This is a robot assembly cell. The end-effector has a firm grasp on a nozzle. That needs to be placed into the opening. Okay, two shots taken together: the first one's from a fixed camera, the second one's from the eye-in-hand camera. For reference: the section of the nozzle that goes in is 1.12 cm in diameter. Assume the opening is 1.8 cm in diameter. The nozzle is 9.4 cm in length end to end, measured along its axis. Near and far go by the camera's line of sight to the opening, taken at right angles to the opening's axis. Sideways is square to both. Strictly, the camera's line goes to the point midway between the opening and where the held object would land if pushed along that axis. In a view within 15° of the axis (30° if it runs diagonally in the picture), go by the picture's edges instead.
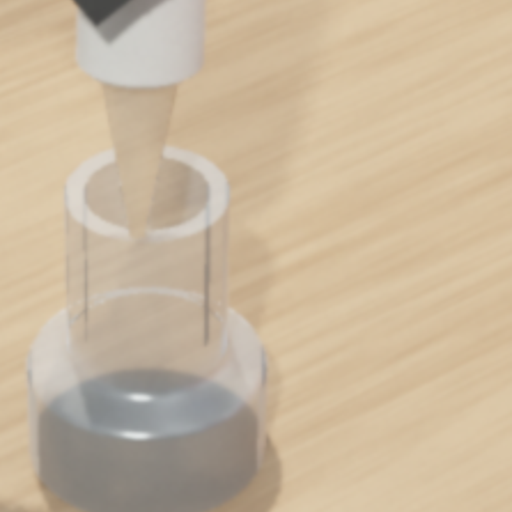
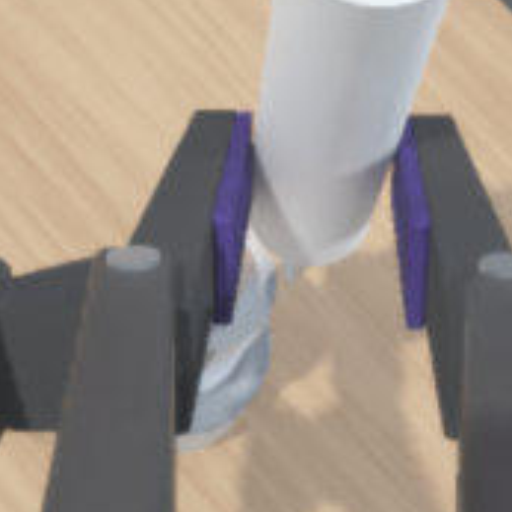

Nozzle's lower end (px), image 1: (136, 234)
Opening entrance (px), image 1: (147, 192)
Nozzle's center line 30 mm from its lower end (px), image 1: (140, 36)
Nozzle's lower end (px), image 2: (293, 275)
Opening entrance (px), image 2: (202, 276)
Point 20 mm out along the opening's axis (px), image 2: (226, 229)
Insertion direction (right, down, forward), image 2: [-0.25, 0.37, 0.89]
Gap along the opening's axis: 2.7 mm
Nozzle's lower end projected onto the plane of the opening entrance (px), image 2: (289, 281)
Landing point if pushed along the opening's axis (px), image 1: (137, 250)

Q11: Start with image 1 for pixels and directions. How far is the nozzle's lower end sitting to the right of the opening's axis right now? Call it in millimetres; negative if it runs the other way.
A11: -1.4

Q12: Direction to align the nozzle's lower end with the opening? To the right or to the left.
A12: Right

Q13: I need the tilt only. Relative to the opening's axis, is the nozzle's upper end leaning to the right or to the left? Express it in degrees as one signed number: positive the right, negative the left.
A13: 1

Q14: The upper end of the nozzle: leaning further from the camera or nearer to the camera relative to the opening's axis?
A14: Further

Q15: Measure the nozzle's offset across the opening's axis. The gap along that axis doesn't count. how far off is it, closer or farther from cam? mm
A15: closer, 13.6 mm

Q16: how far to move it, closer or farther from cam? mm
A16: farther, 13.6 mm

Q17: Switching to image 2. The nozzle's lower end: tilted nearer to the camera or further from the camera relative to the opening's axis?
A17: Further

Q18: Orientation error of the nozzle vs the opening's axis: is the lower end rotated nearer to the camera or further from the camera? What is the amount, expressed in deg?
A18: Further, 4 deg

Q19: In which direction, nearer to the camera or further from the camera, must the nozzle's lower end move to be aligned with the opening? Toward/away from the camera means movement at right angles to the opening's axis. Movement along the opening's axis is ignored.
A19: Nearer

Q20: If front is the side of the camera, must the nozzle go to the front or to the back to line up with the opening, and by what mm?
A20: To the front, 6.7 mm.

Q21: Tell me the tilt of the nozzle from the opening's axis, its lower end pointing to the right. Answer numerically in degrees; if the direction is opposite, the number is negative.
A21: 8
